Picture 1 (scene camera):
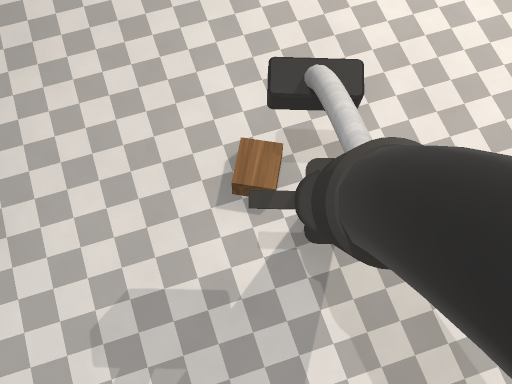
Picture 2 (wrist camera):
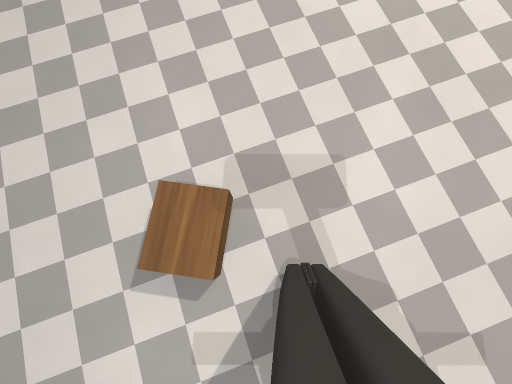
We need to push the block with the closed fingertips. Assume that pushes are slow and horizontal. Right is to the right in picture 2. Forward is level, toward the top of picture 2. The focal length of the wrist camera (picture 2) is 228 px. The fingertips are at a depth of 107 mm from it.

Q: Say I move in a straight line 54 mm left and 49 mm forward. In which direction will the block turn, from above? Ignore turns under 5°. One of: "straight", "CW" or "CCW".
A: CCW
